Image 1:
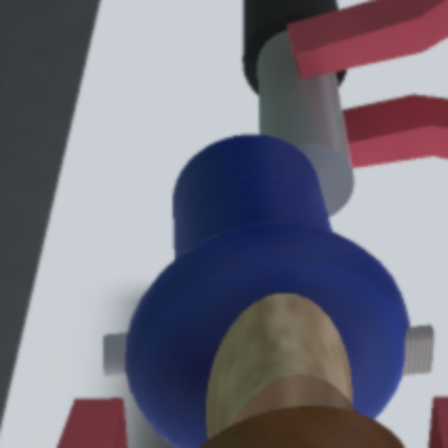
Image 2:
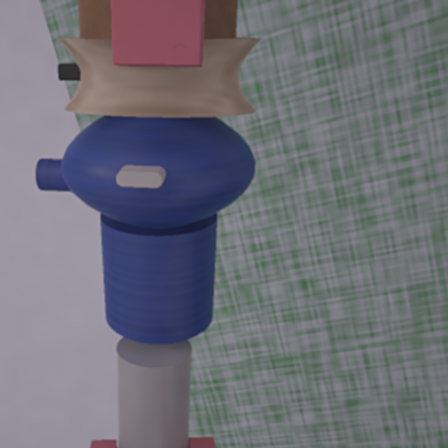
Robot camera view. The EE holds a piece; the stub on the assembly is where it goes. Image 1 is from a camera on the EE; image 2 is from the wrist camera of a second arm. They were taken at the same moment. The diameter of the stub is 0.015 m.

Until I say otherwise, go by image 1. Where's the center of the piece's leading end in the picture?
(246,196)
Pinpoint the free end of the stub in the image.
(307,183)
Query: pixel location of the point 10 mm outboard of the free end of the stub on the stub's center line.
(311,222)
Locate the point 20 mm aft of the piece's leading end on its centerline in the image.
(259,281)
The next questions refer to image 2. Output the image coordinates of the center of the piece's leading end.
(159,314)
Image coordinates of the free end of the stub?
(154,346)
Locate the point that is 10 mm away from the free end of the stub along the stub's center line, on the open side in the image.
(154,300)
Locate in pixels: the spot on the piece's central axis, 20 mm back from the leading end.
(158,227)
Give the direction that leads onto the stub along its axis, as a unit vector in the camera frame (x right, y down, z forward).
[-0.01, 0.95, 0.32]
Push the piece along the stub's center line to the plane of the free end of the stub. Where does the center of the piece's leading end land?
(159,324)
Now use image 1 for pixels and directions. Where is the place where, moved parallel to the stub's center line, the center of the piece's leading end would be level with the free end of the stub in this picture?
(246,187)
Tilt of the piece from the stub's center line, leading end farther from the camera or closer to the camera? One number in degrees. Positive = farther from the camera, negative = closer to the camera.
0
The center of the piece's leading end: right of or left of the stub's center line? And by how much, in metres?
0.0096 m left
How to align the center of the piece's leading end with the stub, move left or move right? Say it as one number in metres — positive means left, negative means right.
-0.0096
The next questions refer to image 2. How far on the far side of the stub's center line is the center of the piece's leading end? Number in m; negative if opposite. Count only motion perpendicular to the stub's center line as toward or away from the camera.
0.0096
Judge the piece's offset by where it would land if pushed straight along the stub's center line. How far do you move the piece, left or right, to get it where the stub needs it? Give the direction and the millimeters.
0.9 mm left
